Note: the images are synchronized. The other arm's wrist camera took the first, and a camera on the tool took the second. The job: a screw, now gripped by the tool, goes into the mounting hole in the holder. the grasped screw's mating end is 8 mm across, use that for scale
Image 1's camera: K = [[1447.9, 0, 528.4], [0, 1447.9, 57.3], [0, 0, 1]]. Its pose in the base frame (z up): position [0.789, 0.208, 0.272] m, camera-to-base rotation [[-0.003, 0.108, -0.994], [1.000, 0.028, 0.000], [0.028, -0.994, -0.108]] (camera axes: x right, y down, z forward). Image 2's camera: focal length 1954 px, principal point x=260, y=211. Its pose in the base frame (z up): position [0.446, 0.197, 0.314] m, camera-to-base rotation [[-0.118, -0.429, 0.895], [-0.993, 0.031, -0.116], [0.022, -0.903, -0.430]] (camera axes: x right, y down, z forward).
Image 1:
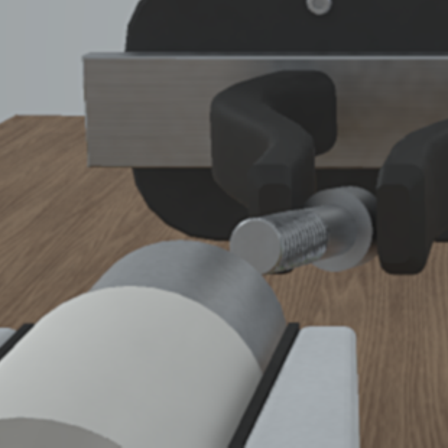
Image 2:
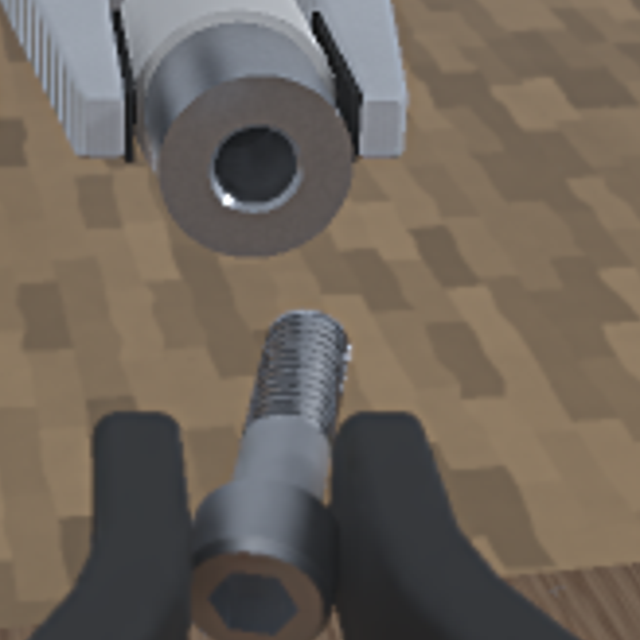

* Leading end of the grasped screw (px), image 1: x=255, y=247
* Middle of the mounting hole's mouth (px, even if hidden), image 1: x=184, y=340
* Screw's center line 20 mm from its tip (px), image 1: x=315, y=234
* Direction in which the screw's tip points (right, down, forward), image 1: [-0.26, -0.03, -0.97]
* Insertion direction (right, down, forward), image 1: [0.01, 0.16, -0.99]
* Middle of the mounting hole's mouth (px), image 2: x=256, y=168
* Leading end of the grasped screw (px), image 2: x=308, y=341
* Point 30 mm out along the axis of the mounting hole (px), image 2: x=297, y=280
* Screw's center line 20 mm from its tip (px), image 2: x=278, y=482
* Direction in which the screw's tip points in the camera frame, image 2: [0.14, -0.53, 0.83]
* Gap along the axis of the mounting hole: 39.7 mm
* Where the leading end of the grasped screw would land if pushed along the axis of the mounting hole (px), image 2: x=252, y=183
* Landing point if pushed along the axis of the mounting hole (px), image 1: x=188, y=356
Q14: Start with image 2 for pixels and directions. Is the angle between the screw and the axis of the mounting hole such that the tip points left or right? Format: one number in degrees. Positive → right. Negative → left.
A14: 18
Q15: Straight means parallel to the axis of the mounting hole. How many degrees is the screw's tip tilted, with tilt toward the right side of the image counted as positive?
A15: 18°
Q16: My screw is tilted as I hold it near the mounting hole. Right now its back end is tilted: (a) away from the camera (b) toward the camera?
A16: a
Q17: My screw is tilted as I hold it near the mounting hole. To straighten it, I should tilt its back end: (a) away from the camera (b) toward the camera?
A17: b
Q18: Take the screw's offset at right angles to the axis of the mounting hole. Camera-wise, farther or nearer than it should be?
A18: Farther
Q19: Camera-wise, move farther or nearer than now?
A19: Nearer
